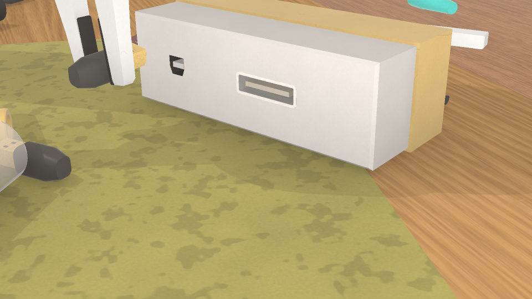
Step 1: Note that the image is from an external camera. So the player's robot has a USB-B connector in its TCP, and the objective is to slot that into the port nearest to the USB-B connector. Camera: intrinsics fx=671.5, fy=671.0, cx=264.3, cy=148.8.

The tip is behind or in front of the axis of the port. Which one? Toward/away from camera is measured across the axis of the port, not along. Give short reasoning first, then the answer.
Tip at (140, 54), port at (176, 65)
Gap along the axis ≈ 18.9 mm
Pushed straight in, it lands at (175, 44)
Its miss has a component of 5.3 px toward the viewer
Scale that way ≈ 1.57 px/mm
Offset = 5.3 / 1.57 = 3.4 mm
Answer: in front
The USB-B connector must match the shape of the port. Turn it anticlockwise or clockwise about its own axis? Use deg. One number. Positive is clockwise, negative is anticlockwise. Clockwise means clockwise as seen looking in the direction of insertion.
-8
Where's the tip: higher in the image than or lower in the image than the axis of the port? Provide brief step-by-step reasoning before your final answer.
Tip at (140, 54), port at (176, 65)
Gap along the axis ≈ 18.9 mm
Pushed straight in, it lands at (175, 44)
Its miss has a component of 21.2 px toward the top of the picture
Scale that way ≈ 2.46 px/mm
Offset = 21.2 / 2.46 = 8.6 mm
Answer: higher
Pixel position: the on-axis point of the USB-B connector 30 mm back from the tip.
(74, 77)
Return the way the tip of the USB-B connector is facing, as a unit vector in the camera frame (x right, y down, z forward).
[0.67, -0.37, 0.65]
